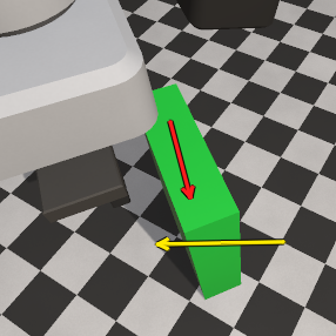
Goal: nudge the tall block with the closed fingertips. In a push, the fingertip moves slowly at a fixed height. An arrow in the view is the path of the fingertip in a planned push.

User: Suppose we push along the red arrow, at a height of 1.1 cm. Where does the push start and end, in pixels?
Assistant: From [170, 121] to [190, 197]

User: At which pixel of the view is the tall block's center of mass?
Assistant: [191, 199]

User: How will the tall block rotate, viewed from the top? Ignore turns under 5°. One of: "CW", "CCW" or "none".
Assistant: none
